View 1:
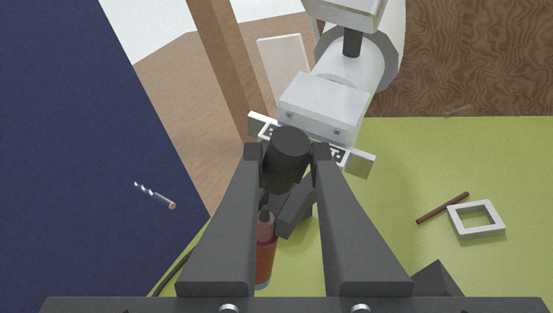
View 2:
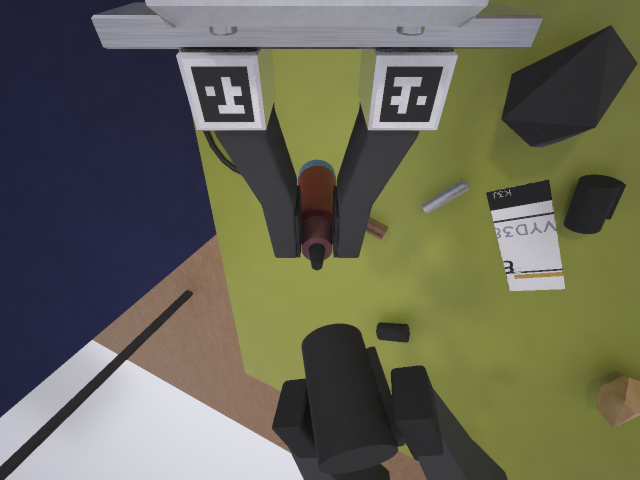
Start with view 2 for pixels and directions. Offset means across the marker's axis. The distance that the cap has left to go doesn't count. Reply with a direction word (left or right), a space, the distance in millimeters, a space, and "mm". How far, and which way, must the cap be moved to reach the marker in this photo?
left 4.1 mm
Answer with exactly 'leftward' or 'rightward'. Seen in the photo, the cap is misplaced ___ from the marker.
rightward
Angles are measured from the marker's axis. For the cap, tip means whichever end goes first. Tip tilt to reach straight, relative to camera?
4° away from the camera.
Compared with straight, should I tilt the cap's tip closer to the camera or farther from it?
Farther from the camera.
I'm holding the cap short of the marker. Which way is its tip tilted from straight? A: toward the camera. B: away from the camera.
A
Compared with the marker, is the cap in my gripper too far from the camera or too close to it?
It's too far from the camera.
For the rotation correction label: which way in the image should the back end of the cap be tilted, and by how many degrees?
Left, 10°
